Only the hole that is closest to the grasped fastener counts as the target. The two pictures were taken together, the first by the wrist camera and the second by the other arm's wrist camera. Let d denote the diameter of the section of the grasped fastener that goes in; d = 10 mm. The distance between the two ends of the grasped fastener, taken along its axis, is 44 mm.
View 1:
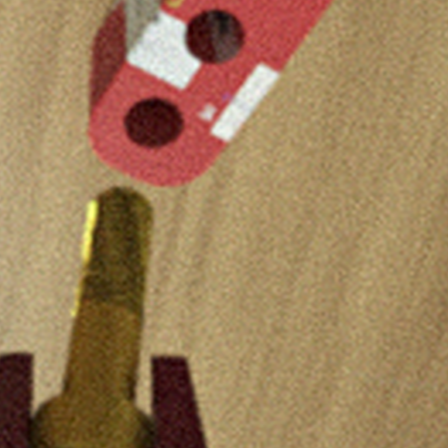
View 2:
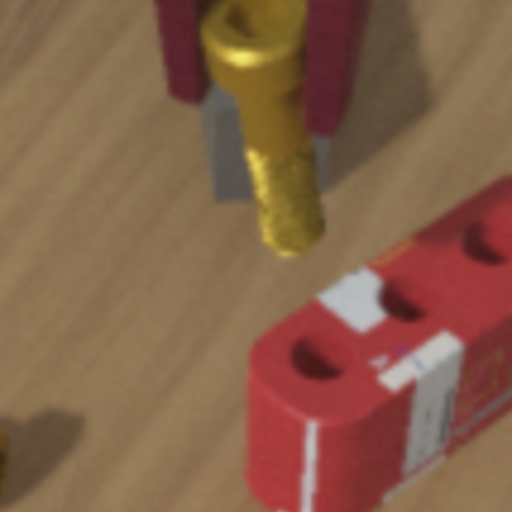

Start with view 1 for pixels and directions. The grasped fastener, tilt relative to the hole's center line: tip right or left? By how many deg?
Right, 7 deg
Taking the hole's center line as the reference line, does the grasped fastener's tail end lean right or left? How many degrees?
Left, 7 deg
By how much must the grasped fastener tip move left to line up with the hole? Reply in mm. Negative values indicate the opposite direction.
-5.8
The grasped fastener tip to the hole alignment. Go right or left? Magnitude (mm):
Right, 5.8 mm
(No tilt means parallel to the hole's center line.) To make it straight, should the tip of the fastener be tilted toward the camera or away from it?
The tip should be tilted 9° away from the camera.
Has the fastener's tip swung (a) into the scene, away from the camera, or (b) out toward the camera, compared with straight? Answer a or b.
b
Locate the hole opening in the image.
[153, 123]
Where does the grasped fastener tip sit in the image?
[122, 207]
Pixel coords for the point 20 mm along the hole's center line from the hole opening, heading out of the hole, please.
[159, 192]
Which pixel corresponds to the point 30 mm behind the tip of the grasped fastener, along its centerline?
[100, 382]
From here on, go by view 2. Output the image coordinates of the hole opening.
[321, 356]
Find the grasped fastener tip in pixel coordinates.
[294, 231]
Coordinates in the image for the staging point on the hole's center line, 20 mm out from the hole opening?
[327, 265]
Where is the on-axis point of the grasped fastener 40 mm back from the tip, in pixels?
[260, 35]
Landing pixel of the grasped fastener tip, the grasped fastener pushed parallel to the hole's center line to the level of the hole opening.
[288, 345]
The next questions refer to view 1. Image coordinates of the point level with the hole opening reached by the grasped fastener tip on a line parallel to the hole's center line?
[120, 120]
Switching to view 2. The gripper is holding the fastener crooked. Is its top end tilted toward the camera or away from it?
toward
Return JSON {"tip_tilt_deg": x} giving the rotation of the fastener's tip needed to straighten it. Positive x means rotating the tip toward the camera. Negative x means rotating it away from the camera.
{"tip_tilt_deg": 8}
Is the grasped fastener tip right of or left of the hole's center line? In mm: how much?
Left, 5.5 mm
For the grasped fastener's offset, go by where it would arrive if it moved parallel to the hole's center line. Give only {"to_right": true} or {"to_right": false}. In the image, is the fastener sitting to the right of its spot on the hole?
{"to_right": false}
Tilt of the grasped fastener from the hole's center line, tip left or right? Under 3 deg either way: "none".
Right
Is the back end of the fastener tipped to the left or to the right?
left
